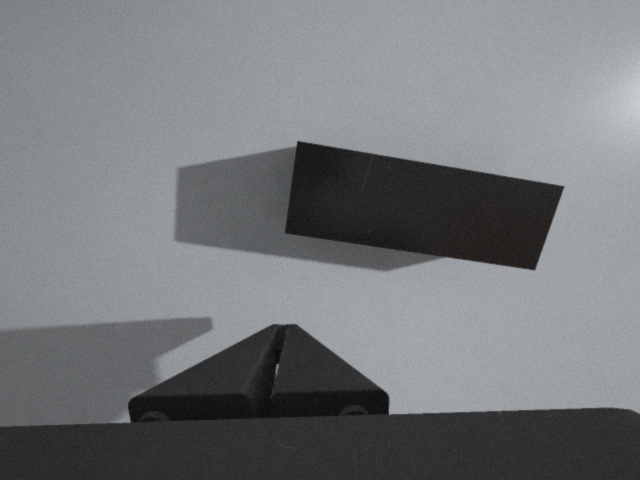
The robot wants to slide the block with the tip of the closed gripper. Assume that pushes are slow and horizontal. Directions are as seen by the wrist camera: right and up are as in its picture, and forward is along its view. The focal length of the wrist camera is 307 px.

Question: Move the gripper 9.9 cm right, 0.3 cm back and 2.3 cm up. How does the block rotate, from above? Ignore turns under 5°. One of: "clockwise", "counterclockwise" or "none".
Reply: none

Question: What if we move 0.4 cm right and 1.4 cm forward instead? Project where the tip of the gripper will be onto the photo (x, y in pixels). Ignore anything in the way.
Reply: (297, 320)
